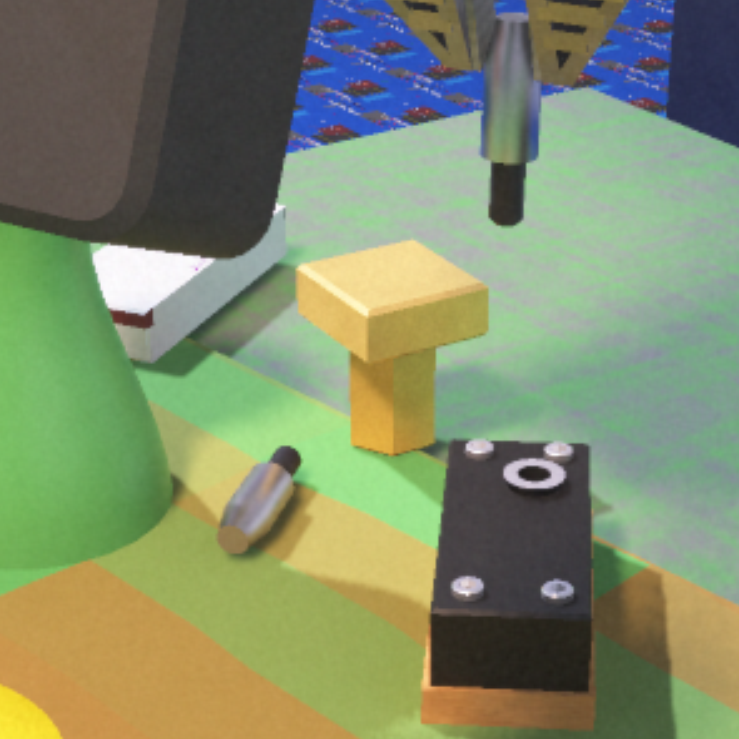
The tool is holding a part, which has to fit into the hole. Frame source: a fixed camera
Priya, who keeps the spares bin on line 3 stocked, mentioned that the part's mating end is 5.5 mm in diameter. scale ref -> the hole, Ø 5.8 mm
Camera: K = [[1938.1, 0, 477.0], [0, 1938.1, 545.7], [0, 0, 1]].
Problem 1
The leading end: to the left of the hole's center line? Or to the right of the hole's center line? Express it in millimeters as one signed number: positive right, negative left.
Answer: -6

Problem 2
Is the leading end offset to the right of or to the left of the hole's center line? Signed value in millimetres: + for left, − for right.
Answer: 6

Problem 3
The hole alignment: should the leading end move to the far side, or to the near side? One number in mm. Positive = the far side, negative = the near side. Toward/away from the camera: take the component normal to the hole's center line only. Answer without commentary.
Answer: 0

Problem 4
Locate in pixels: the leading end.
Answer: [505, 222]

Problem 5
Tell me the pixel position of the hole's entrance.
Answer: [534, 473]

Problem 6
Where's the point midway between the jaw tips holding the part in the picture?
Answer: [516, 64]

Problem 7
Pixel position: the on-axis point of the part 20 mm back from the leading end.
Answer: [511, 97]

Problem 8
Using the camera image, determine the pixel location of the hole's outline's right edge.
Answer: [551, 474]

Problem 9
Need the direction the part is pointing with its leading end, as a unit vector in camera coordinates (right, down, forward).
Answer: [-0.04, 0.88, 0.48]

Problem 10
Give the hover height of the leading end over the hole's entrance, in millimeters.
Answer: 45 mm

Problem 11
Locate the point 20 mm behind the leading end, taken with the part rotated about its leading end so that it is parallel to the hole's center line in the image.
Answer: [509, 99]

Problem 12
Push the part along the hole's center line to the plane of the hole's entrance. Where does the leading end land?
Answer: [497, 471]
